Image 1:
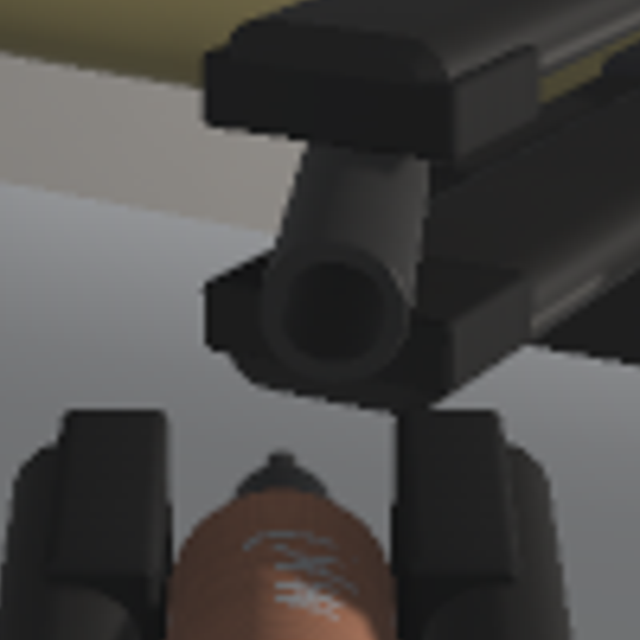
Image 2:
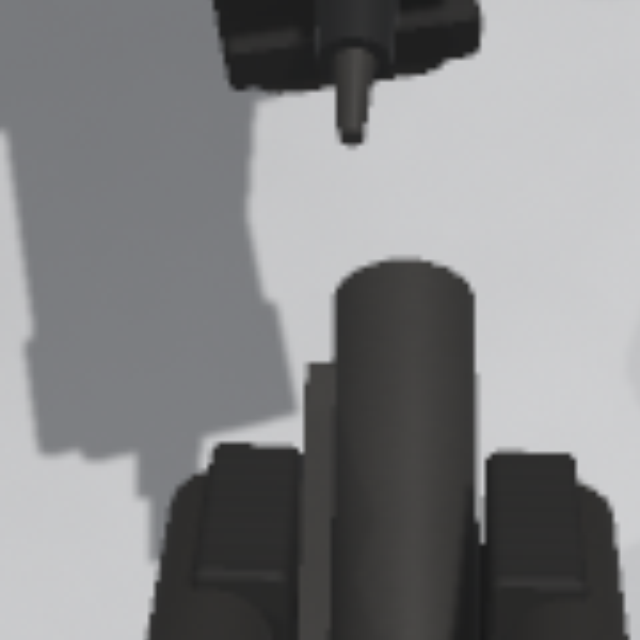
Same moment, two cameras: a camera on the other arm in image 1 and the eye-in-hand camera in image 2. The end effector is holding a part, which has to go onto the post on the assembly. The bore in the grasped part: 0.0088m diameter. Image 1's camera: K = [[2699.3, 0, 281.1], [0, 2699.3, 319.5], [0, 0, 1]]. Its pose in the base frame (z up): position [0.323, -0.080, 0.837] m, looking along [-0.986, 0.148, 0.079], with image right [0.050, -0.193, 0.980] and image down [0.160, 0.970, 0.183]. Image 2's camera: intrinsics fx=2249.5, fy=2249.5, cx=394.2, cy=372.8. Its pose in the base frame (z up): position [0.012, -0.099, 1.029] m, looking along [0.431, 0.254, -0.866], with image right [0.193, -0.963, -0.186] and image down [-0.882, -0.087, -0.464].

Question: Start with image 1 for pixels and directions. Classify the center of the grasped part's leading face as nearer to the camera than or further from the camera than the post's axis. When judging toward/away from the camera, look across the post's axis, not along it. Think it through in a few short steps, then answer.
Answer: Image 1: leading end at (333, 312), post at (281, 465)
Image 2: leading end at (404, 299), post at (351, 138)
Let g be the gap along the axis, d the offset away from image 1's camera, and s the offset to the right in image 1
s ≈ 4.4 mm
In image 1 it looks 12.5 mm out along the axis: 0.37 g - 0.93 d + 0.03 s = 12.5
In image 2 it looks 14.0 mm out along the axis: 0.82 g - 0.57 s = 14.0
Solving: g = 20.1 mm, d = -5.3 mm
Answer: nearer
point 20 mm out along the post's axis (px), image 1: (281, 375)
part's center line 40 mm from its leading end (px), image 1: (364, 172)
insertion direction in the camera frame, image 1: [0.00, 0.32, -0.95]
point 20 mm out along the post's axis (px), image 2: (343, 320)
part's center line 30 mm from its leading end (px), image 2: (403, 596)
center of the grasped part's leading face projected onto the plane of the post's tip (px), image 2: (409, 114)
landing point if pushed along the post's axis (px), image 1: (338, 398)
